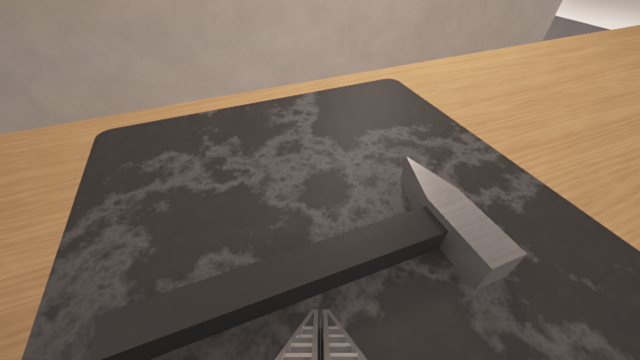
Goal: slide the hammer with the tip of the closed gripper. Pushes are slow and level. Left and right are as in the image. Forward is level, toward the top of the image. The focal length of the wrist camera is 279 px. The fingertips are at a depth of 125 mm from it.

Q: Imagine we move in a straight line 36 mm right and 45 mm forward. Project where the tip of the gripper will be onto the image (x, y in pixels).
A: (385, 243)

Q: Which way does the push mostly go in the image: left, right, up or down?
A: up

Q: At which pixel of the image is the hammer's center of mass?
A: (436, 227)

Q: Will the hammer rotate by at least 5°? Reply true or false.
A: true

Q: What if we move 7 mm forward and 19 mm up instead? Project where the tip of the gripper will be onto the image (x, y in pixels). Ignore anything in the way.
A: (320, 294)
